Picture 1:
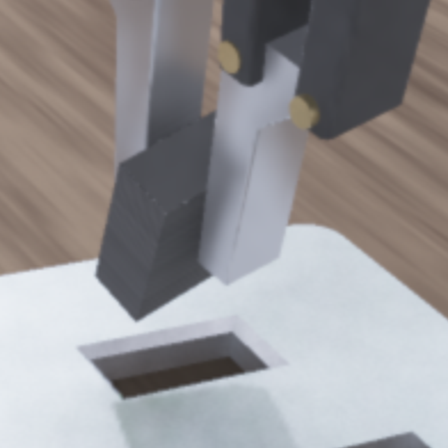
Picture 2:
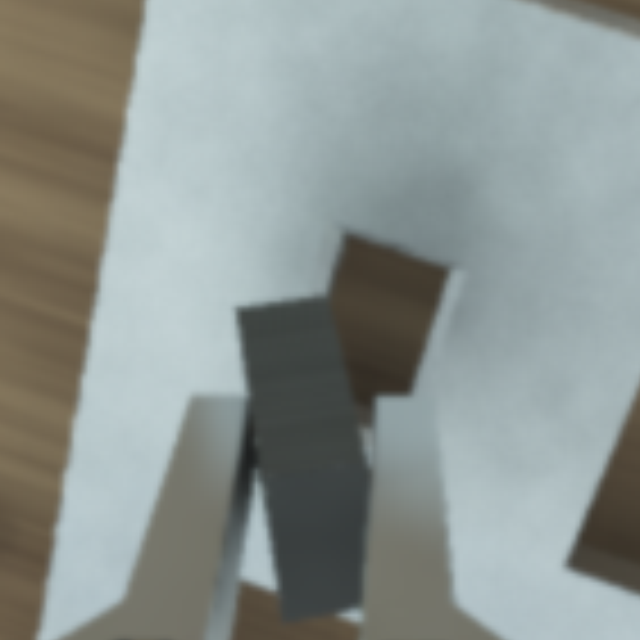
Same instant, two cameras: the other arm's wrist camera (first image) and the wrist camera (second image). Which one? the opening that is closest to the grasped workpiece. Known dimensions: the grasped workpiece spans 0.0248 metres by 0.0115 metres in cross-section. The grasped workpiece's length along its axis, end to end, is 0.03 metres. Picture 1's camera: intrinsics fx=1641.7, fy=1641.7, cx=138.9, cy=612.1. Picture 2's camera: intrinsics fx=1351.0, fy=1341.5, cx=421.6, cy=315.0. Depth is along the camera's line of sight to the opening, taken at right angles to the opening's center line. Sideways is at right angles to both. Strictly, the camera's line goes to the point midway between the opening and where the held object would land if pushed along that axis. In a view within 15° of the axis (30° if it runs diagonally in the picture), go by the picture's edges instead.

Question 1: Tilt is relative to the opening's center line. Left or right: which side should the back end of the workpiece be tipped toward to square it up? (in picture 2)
Left

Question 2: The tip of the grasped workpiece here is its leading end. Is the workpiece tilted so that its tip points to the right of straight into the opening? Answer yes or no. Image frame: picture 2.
no

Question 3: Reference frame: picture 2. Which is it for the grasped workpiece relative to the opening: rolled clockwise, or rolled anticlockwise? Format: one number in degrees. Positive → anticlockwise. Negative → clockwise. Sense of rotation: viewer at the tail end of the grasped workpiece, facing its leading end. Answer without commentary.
16.5

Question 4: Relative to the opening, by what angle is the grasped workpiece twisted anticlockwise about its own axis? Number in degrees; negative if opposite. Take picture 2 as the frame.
16.5
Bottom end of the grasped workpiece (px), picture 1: [169, 267]
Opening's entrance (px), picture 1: [182, 355]
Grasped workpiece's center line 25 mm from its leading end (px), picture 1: [196, 173]
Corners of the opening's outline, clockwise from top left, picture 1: [89, 349], [233, 321], [275, 361], [127, 392]
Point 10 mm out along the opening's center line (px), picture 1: [186, 304]
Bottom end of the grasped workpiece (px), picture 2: [289, 375]
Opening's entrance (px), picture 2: [367, 345]
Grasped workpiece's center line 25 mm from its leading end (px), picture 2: [317, 515]
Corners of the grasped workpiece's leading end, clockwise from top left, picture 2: [234, 307], [326, 293], [338, 436], [254, 450]
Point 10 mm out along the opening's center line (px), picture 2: [347, 379]
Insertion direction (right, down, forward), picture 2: [0.22, -0.44, 0.87]
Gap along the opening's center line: 13.7 mm
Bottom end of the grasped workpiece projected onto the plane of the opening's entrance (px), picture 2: [319, 328]
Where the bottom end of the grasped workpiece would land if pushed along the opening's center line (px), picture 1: [165, 337]
